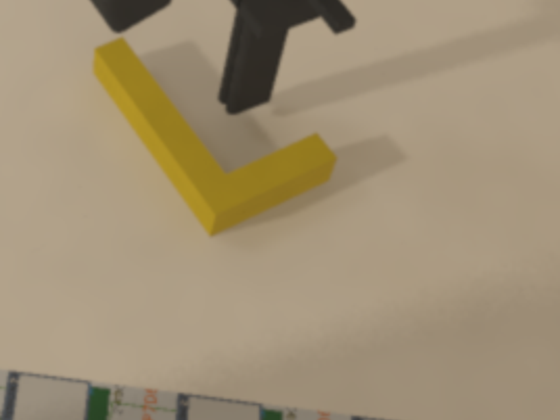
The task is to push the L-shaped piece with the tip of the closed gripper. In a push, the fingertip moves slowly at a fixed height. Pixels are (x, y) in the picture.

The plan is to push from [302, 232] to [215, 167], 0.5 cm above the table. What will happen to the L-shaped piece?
It slides along with almost no turn.
